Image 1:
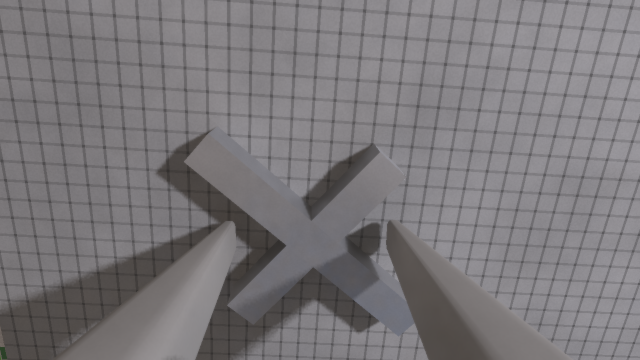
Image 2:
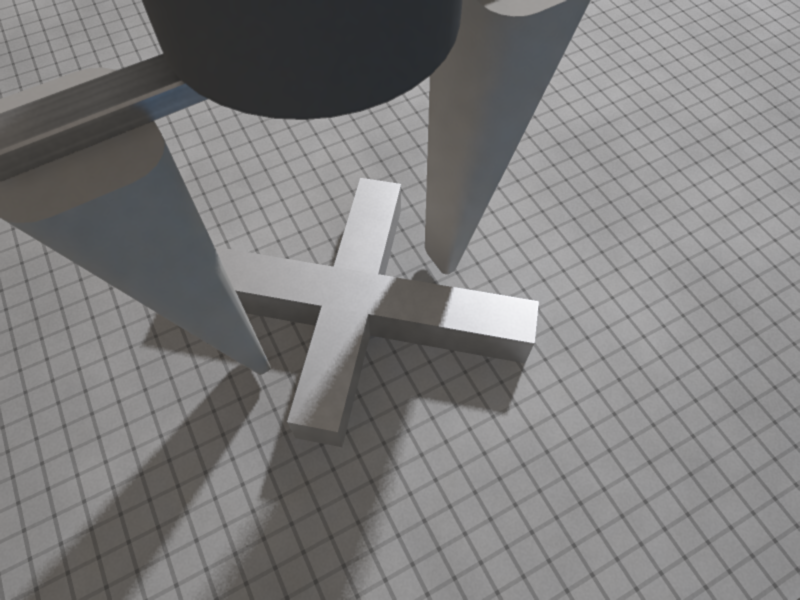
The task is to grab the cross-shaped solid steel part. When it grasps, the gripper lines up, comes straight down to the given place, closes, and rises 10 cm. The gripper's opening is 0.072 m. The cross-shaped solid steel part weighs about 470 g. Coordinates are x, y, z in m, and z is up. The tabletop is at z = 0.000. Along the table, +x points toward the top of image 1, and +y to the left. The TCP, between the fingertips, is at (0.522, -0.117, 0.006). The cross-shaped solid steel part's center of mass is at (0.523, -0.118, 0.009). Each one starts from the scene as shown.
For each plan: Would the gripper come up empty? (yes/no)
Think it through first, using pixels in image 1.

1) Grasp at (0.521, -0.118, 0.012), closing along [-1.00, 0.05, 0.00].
Open fingertips: (310, 308) and (317, 167)
Their height above the table: 0.012 m
Way in: clear.
The fingers overlap it by 0.005 m from their tips.
They meet a corner or a slope.
That's too steep for friction to hold.
Answer: yes

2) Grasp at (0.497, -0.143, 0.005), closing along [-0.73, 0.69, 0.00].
Open fingertips: (314, 323) and (416, 230)
Their height above the table: 0.005 m
Way in: clear.
The fingers overlap it by 0.012 m from their tips.
Width at the pads: 0.015 m
Once gripped, the pads press on it head-on.
Weight: about 470 g
Center of mass: (312, 236), 0.036 m horizontally from the middle of where it's gripped
The pads can hold that.
Answer: no
